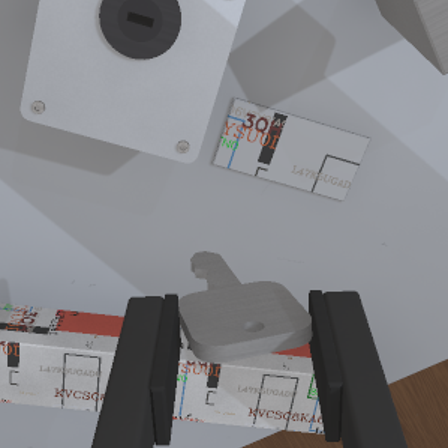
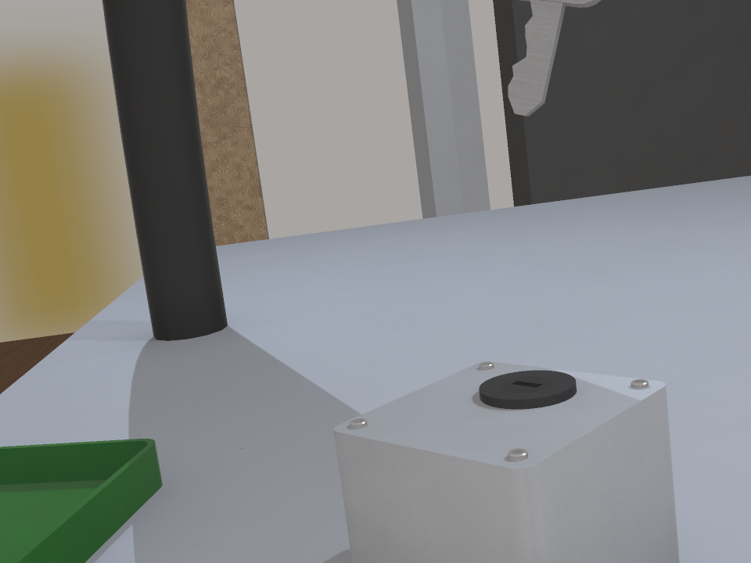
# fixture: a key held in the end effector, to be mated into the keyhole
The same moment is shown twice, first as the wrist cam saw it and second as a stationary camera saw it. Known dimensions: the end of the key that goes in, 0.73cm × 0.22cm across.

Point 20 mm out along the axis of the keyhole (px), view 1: (132, 35)
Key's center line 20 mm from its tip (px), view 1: (224, 291)
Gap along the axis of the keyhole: 67 mm

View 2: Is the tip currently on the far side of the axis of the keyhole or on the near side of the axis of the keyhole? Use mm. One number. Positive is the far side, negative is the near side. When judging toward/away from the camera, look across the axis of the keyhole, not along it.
-44

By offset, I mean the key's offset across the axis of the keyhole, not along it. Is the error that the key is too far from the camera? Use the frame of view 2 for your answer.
No

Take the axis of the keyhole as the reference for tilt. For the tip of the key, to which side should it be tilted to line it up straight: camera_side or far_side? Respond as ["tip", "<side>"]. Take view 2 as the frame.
["tip", "far_side"]
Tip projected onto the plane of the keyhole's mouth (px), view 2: (554, 446)

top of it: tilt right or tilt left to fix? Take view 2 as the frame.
left
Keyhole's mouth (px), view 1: (140, 19)

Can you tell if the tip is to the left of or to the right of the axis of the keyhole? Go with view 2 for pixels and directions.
Right

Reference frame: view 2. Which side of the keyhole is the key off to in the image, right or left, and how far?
Right, 5 mm
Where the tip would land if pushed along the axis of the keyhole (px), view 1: (206, 145)
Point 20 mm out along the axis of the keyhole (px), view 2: (518, 306)
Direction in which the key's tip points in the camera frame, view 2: [-0.19, 0.97, 0.15]

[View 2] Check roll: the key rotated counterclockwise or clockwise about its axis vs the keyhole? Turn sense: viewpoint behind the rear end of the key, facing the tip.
Counterclockwise
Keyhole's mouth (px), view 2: (526, 384)
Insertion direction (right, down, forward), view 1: [-0.01, -0.43, 0.90]
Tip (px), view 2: (521, 115)
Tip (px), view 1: (200, 256)
